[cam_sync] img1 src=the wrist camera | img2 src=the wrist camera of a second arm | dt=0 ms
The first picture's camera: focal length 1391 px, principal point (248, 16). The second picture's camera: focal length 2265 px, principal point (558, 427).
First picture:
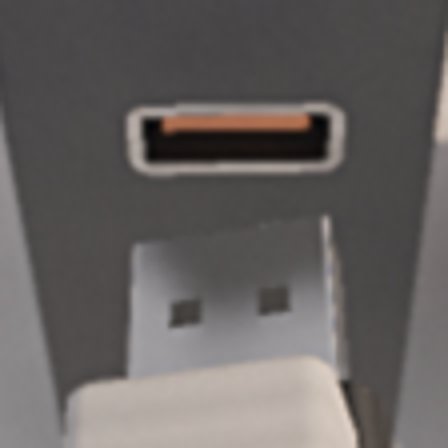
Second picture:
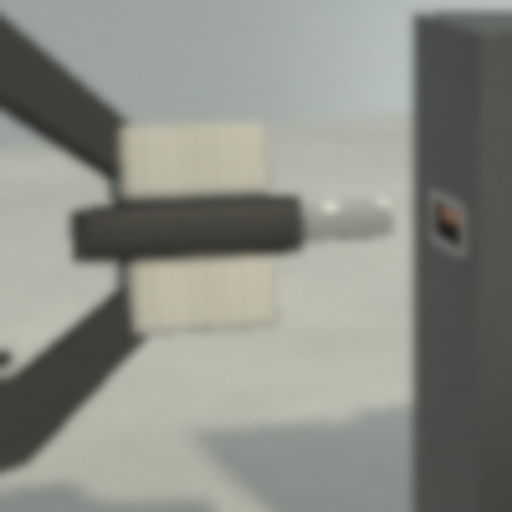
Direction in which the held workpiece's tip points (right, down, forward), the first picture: [-0.02, -0.70, 0.71]
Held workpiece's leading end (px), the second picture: (378, 220)
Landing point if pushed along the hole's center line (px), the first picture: (235, 131)
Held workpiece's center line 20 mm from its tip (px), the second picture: (228, 228)
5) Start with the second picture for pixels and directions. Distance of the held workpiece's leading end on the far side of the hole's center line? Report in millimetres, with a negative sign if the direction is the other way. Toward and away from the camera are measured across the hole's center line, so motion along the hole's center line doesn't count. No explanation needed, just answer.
-0.1
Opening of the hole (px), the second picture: (446, 223)
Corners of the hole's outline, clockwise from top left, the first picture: (138, 114), (332, 111), (329, 162), (143, 165)
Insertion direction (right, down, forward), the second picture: [0.94, -0.08, 0.34]
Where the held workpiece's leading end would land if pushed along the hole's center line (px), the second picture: (446, 217)
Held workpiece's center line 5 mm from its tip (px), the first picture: (238, 317)
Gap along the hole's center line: 9.4 mm
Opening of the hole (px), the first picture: (236, 139)
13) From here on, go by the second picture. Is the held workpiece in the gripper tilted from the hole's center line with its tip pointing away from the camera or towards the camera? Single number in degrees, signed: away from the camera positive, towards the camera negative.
0
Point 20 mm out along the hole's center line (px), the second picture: (300, 230)
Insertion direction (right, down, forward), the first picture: [-0.02, -0.70, 0.71]
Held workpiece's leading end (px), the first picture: (237, 248)
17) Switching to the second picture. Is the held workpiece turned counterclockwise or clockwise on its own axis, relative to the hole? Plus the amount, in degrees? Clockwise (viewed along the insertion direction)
13° counterclockwise
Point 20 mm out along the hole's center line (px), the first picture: (239, 409)
